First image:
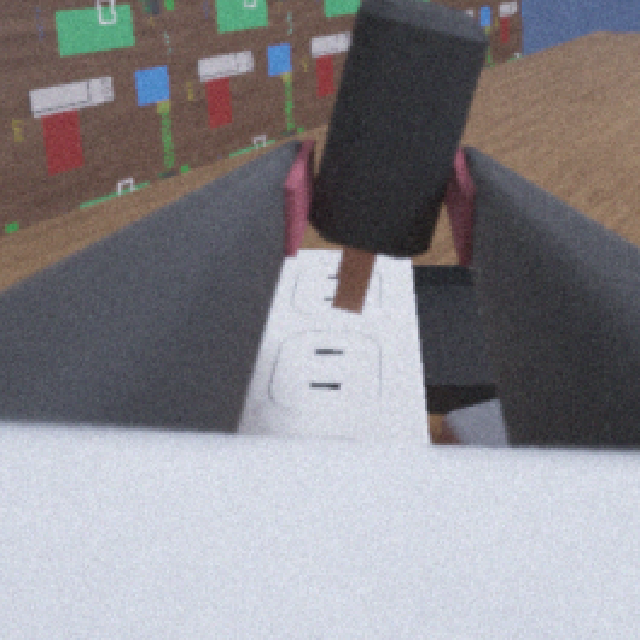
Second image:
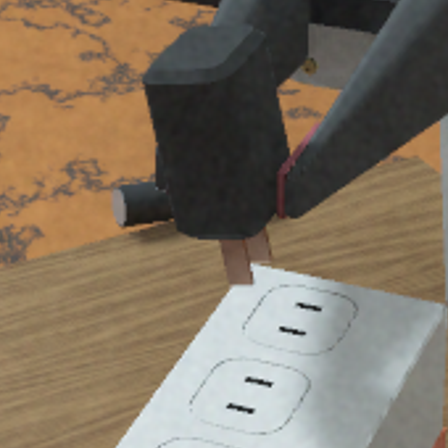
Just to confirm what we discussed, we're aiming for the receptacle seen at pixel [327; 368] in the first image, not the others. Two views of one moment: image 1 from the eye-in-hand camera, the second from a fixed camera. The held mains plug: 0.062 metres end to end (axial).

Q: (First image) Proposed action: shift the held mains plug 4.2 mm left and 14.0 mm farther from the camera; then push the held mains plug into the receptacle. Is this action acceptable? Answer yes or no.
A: No. Swing the held mains plug's tail end 12 deg left, pivoting on its leading end. Then make that move, and push it straight in.

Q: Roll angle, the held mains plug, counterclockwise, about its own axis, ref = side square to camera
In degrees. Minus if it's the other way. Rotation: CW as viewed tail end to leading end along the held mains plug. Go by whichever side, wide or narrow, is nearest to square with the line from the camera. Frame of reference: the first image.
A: 4
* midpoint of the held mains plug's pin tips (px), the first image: (347, 294)
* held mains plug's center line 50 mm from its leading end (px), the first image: (409, 64)
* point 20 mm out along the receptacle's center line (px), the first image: (328, 289)
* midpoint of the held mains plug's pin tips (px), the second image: (251, 273)
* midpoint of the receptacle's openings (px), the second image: (249, 395)
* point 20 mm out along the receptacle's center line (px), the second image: (250, 327)
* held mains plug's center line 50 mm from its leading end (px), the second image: (211, 91)
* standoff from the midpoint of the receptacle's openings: 26.6 mm
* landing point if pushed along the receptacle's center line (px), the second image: (250, 362)
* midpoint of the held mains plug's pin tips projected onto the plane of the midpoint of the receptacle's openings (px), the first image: (345, 408)

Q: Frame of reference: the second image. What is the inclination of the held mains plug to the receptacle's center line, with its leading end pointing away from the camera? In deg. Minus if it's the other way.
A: -5
